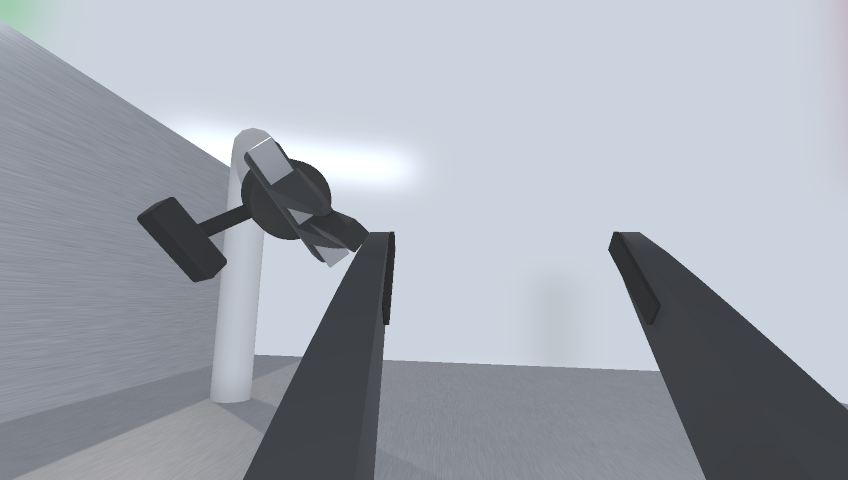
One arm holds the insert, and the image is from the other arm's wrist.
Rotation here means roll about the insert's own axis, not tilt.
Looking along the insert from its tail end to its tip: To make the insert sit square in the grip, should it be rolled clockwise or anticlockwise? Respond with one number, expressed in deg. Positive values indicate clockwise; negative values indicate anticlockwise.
-14
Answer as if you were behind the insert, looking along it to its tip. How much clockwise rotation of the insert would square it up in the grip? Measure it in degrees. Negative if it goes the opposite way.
-14
